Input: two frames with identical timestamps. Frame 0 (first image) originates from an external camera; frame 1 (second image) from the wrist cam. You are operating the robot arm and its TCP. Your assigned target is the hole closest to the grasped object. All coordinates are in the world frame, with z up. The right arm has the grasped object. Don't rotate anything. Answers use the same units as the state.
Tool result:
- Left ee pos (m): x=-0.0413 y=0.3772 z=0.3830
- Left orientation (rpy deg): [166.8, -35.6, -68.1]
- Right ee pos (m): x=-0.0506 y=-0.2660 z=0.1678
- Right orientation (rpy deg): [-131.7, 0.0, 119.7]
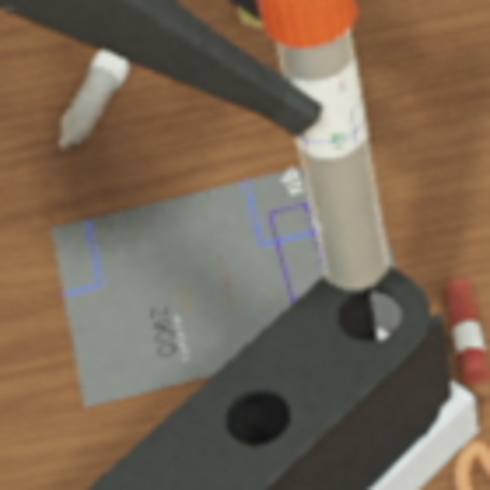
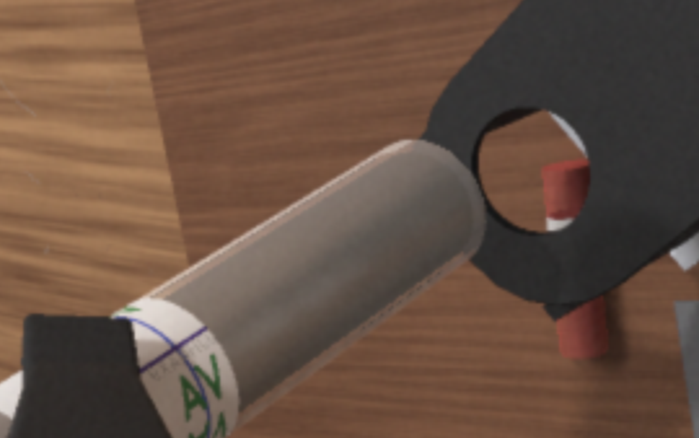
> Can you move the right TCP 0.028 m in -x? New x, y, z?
x=-0.0786 y=-0.2660 z=0.1678
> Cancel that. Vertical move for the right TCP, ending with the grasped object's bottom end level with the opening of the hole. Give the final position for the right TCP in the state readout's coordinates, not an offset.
x=-0.0506 y=-0.2660 z=0.1400
